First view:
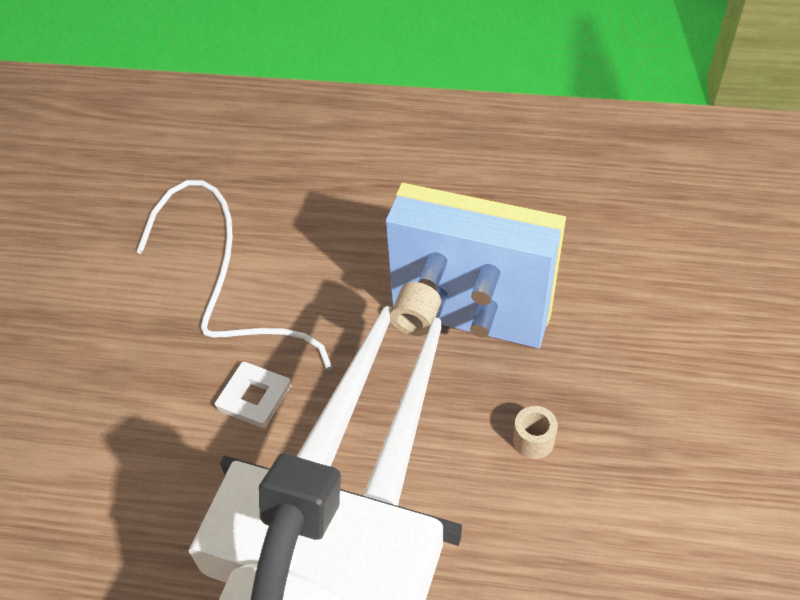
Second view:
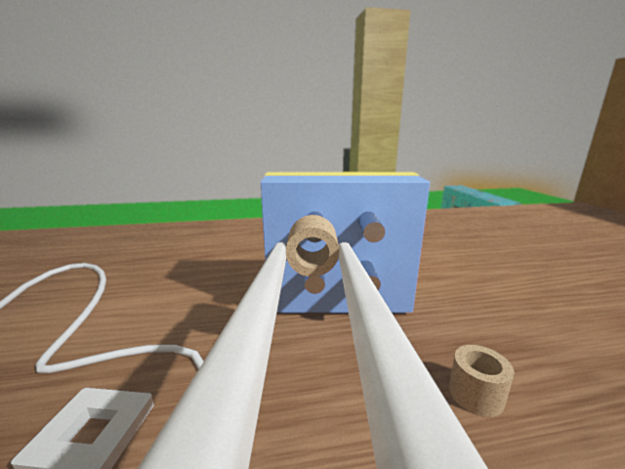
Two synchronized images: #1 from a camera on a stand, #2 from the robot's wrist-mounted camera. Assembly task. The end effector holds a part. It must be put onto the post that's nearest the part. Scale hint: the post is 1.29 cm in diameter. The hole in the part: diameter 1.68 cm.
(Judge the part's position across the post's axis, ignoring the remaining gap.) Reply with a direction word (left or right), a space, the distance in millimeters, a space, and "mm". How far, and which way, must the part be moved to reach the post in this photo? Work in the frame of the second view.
right 1.5 mm
